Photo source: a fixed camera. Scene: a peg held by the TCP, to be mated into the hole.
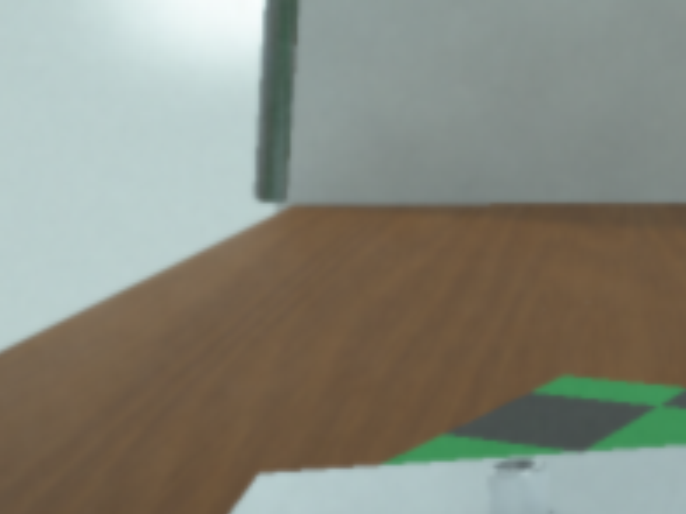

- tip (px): (270, 197)
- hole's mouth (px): (514, 465)
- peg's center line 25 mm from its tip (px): (280, 27)
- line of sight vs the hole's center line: 74 deg
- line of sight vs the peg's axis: 68 deg
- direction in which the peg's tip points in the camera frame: [-0.07, 0.89, 0.46]
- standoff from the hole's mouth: 3.92 cm
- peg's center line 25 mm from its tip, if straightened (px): (249, 22)
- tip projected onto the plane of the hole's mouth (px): (301, 457)

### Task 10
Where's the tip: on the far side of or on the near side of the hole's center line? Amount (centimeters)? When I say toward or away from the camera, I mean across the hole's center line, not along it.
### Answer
far side, 1.63 cm

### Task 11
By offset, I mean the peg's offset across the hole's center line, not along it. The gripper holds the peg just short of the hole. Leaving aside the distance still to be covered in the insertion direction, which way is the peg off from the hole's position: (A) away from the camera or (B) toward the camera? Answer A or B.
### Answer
A

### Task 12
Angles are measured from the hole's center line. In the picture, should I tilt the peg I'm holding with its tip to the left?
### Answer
No

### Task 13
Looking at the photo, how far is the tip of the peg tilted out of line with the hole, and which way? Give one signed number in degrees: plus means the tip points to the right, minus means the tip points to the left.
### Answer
-11°

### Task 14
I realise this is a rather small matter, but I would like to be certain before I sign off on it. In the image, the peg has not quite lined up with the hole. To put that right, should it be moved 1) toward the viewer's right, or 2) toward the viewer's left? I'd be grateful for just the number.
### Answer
1

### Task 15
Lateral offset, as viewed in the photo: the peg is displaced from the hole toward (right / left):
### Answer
Left

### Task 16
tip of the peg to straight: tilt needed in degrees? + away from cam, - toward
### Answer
-17°
